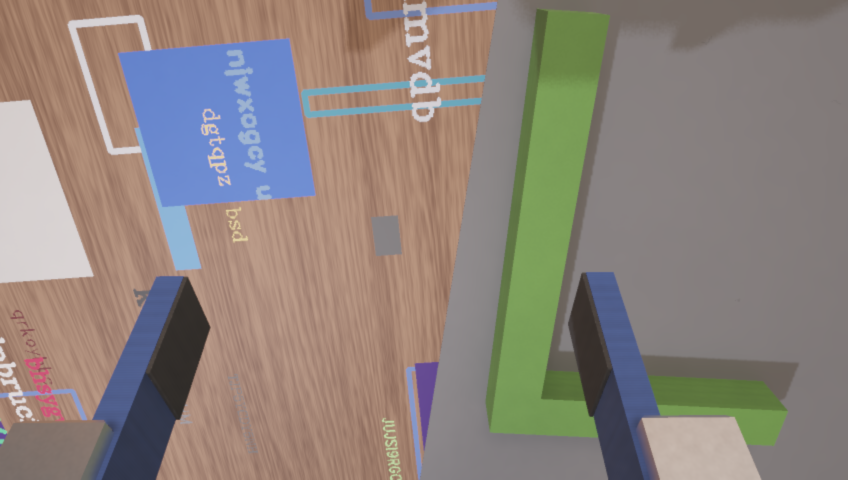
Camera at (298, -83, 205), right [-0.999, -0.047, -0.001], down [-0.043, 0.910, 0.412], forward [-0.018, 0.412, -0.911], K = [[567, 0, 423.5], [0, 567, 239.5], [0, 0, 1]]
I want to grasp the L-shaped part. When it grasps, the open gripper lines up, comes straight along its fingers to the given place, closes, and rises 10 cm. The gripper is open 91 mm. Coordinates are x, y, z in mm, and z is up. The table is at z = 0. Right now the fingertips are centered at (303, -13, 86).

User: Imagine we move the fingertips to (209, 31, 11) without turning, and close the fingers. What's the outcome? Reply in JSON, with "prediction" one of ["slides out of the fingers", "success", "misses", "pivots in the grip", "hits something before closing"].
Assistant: {"prediction": "hits something before closing"}

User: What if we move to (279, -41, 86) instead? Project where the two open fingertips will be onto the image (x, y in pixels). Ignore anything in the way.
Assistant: (296, 200) and (703, 195)
